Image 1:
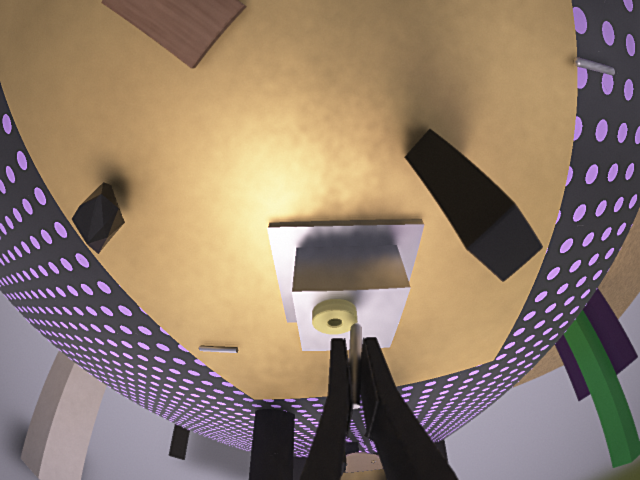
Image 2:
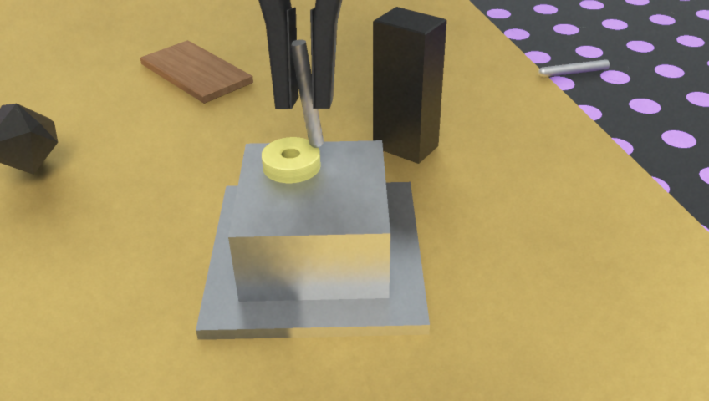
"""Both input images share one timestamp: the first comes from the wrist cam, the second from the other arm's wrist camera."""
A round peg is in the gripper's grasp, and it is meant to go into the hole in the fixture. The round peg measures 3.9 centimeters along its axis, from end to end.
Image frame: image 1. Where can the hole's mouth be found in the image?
[334, 323]
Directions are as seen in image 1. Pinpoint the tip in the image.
[356, 324]
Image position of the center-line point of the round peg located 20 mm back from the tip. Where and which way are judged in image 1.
[355, 362]
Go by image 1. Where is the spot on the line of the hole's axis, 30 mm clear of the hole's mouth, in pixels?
[337, 384]
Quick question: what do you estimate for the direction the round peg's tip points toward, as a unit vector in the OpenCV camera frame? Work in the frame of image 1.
[0.11, -0.57, 0.82]
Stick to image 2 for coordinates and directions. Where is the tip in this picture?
[317, 146]
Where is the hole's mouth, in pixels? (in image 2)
[290, 152]
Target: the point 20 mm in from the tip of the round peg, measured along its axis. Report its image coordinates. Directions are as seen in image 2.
[307, 96]
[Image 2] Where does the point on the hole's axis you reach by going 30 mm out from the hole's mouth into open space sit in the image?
[284, 77]
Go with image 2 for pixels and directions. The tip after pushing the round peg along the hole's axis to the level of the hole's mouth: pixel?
[317, 150]
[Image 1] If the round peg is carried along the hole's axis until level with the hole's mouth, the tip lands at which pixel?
[356, 321]
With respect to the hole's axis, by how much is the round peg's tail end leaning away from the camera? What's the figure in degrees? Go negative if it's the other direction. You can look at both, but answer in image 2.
5
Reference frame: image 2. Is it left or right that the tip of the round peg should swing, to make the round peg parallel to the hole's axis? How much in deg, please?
6° left
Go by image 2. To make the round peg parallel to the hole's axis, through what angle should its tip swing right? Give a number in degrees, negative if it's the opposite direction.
-6
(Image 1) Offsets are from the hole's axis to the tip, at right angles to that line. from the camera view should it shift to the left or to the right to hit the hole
to the left
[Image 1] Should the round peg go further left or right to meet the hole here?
left
